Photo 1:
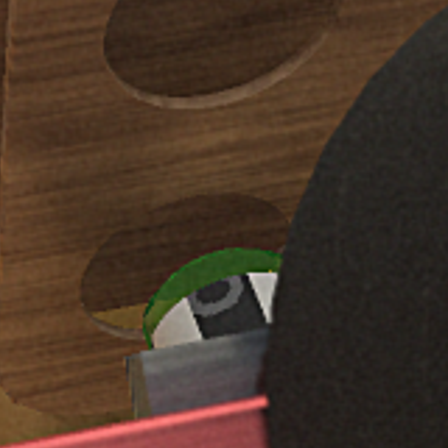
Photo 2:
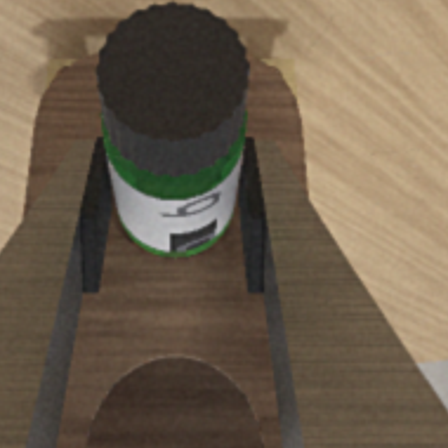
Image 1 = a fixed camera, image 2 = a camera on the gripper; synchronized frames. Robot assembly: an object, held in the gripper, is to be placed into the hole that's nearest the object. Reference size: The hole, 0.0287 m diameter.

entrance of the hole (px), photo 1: (186, 269)
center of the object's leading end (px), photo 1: (217, 293)
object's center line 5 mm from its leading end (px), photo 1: (229, 323)
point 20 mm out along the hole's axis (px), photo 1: (235, 389)
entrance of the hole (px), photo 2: (177, 181)
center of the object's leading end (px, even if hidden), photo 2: (175, 200)
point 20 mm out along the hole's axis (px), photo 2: (175, 139)
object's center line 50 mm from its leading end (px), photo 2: (173, 70)
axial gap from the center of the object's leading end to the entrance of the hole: 10 mm
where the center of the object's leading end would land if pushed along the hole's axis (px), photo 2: (176, 218)
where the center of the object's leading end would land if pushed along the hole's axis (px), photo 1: (192, 233)
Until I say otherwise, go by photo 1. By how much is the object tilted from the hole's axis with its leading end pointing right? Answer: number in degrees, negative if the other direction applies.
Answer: 0
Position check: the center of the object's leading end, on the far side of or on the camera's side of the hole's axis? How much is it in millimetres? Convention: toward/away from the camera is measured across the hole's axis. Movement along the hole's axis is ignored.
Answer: camera's side, 7 mm
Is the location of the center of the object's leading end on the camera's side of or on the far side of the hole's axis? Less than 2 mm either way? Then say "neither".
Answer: camera's side
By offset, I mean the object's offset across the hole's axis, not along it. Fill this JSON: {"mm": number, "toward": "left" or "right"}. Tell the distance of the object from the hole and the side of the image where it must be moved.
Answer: {"mm": 2, "toward": "left"}
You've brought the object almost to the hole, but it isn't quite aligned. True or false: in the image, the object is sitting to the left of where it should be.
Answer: False
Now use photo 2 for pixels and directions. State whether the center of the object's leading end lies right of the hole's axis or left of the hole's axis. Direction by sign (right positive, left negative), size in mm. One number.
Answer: 0
